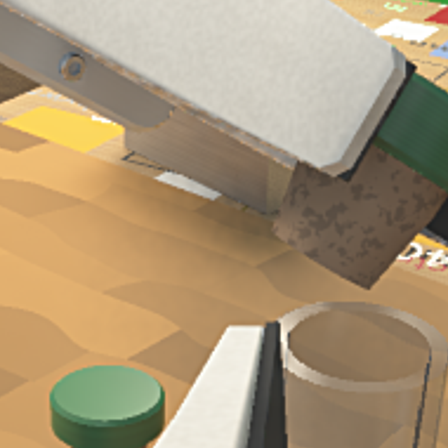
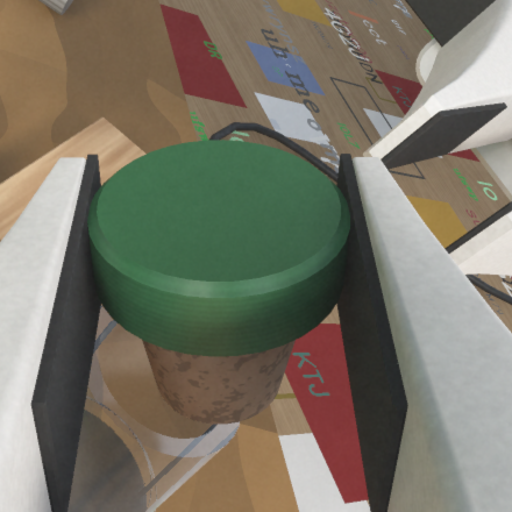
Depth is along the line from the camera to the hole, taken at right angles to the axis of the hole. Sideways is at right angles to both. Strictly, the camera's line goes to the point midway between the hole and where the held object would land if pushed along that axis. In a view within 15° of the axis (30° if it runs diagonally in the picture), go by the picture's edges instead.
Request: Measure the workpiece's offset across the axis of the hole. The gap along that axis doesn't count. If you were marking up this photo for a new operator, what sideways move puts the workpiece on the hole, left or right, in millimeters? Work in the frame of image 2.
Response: Left, 5.0 mm
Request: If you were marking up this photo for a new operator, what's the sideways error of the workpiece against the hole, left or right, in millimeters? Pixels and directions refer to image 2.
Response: Right, 5.0 mm
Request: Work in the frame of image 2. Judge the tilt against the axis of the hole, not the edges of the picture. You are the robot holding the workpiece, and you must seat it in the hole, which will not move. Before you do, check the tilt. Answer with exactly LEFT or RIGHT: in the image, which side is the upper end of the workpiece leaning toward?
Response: LEFT
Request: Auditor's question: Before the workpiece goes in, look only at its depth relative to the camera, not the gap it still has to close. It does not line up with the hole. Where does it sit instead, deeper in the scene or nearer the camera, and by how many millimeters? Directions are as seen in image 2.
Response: Nearer the camera, 4.4 mm
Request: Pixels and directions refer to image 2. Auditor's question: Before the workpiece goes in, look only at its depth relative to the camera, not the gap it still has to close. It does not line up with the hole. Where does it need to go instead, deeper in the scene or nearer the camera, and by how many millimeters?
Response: Deeper in the scene, 4.4 mm
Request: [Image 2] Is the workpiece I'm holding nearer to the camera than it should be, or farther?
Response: It's nearer than it should be.
